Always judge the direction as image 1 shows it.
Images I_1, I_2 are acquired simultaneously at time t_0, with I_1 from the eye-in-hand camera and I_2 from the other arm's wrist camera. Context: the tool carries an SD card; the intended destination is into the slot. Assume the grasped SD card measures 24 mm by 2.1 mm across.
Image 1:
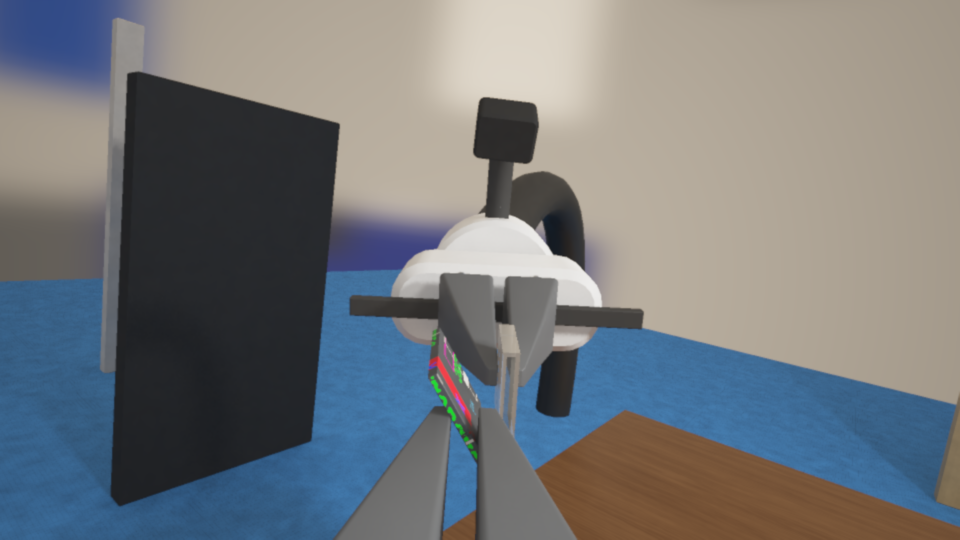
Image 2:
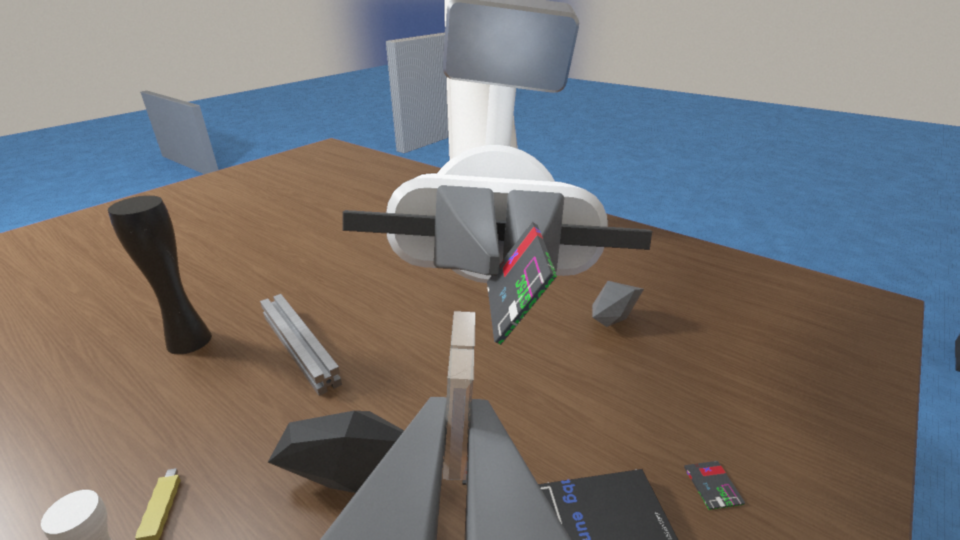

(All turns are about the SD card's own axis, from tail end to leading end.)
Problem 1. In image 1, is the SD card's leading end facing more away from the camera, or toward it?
away

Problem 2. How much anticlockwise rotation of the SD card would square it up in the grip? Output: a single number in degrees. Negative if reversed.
-30
